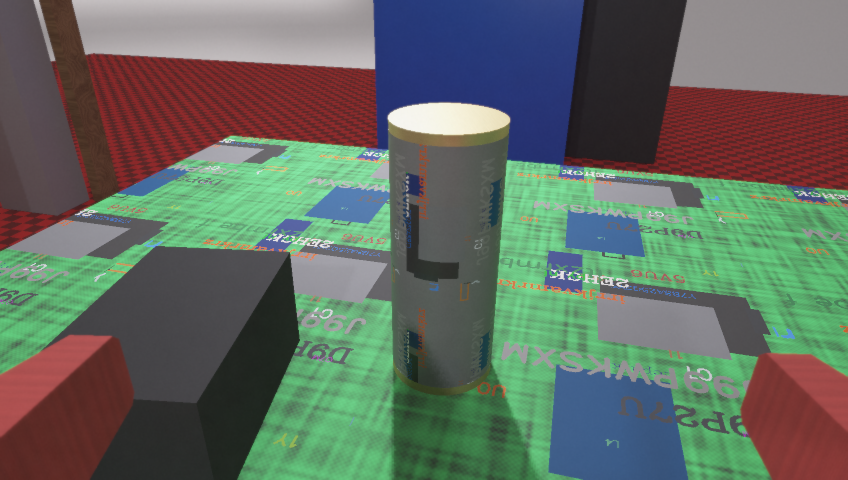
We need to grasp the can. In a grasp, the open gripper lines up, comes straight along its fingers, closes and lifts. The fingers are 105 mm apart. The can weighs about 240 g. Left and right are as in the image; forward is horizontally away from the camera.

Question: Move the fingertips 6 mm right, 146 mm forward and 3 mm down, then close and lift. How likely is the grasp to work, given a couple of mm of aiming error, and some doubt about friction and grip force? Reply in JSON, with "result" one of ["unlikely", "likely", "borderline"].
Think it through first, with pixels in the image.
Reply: Open fingertips: (313, 137) and (574, 141)
Their height above the table: 131 mm
Way in: clear.
The fingers overlap it by 4 mm from their tips.
They meet a corner or a slope.
That's too steep for friction to hold.
Answer: {"result": "unlikely"}

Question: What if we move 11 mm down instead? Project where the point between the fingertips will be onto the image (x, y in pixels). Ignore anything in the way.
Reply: (432, 422)
